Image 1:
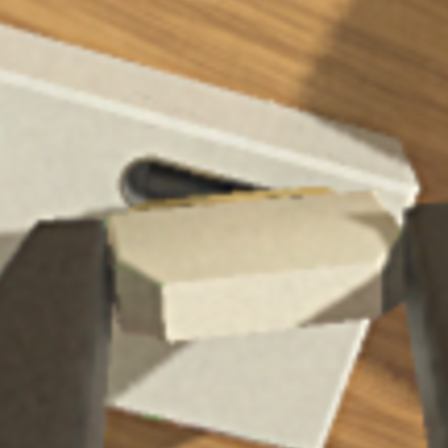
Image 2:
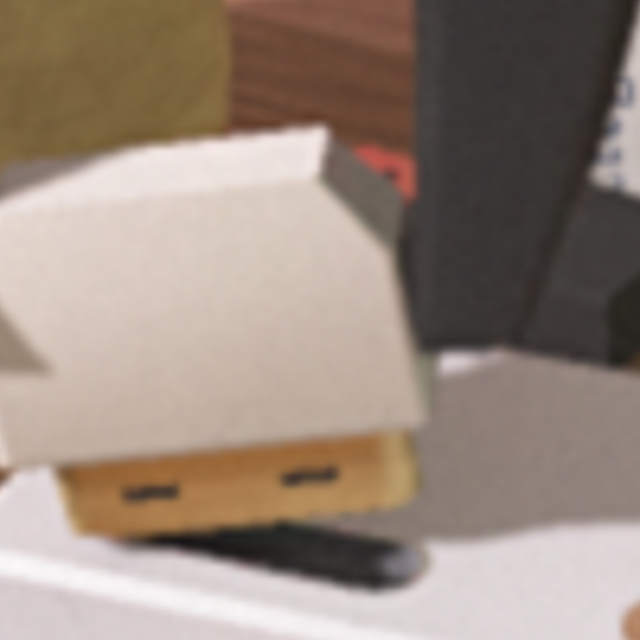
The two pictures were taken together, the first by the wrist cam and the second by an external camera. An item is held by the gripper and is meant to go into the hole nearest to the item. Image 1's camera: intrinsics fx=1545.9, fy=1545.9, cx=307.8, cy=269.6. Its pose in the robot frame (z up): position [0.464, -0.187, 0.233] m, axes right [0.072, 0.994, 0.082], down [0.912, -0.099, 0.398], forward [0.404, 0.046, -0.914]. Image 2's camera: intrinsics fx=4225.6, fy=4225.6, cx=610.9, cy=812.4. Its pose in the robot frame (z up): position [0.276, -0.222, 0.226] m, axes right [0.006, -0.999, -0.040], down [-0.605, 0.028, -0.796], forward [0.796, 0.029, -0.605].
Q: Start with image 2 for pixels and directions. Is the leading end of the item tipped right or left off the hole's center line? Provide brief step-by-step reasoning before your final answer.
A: Leading end at [245, 504]
20 mm back along its center line: [184, 270]
If it were straight, that would be at [218, 262]
The difference has a component of 34.8 px left
At about 14.47 px/mm, that's 34.8 / 14.47 = 2.4 mm
Its back end leans asin(2.4 / 20) = 7° that way, so its leading end points right
Answer: right

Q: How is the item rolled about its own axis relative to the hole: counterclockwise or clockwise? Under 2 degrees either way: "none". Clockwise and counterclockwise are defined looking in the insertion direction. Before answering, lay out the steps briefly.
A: Across its leading end, its midline runs from [71, 522] to [420, 486]
Matched to the hole, that would run from [90, 486] to [405, 522]
So it's rolled about 20° counterclockwise
Answer: counterclockwise
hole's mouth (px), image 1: [232, 207]
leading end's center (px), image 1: [233, 215]
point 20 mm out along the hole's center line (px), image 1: [238, 273]
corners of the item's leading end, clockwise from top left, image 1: [123, 203], [338, 183], [339, 226], [127, 247]
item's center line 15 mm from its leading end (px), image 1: [253, 258]
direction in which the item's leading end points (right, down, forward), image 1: [-0.19, -0.35, 0.92]
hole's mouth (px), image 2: [250, 538]
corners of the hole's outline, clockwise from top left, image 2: [108, 483], [434, 549], [397, 595], [68, 527]
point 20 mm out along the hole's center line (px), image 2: [223, 299]
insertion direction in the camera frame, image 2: [0.04, 0.80, 0.60]
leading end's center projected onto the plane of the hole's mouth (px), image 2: [249, 540]
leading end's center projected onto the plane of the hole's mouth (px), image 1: [232, 205]
